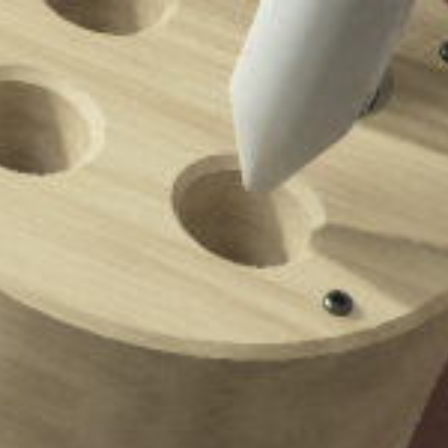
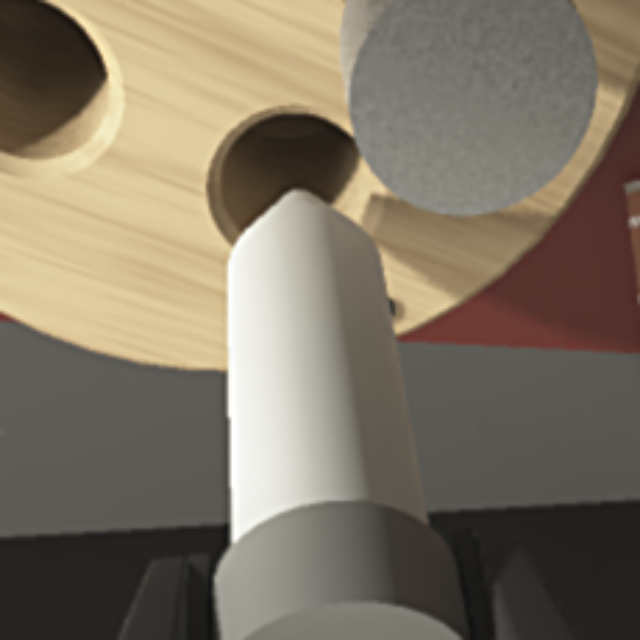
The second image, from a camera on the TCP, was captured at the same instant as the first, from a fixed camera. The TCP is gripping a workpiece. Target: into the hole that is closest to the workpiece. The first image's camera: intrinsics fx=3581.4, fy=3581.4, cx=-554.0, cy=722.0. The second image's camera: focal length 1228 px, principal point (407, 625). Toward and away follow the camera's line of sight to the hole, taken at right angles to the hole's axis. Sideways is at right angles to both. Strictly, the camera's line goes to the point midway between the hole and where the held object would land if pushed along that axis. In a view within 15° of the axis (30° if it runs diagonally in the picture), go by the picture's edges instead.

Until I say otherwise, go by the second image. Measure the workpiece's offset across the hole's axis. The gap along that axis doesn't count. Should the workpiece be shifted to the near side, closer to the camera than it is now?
No
